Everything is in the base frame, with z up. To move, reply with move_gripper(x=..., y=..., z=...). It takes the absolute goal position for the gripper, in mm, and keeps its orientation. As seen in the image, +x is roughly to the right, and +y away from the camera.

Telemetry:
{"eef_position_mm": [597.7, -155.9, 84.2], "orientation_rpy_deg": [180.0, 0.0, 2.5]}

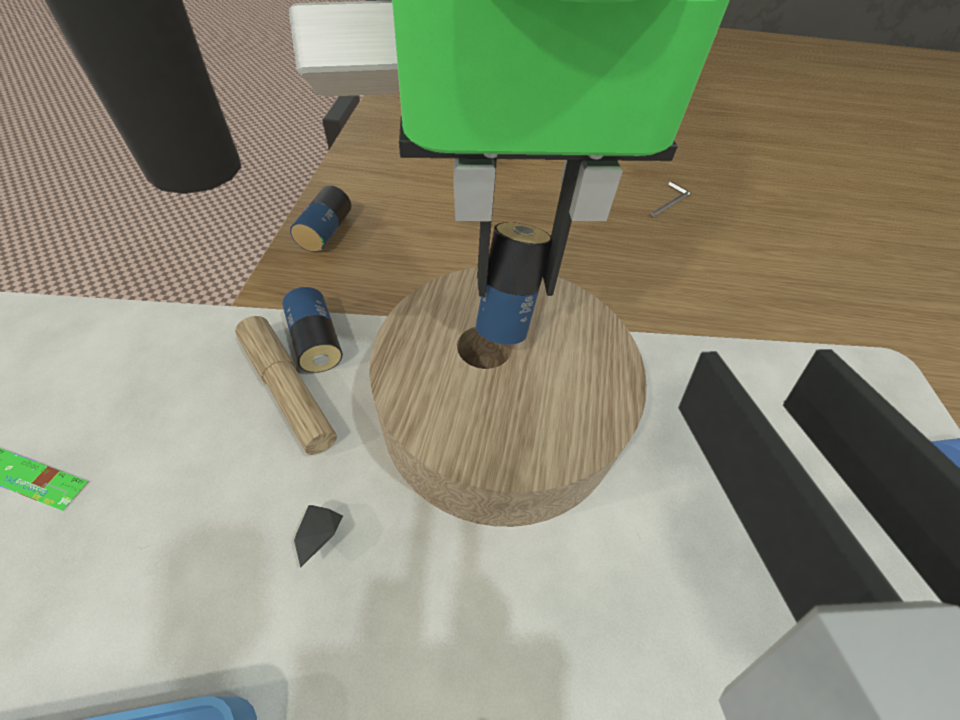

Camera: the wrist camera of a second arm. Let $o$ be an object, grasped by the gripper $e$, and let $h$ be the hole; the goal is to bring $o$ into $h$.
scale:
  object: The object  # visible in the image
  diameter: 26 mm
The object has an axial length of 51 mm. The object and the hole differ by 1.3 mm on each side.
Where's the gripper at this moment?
[597.7, -155.9, 84.2]
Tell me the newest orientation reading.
[180.0, 0.0, 2.5]
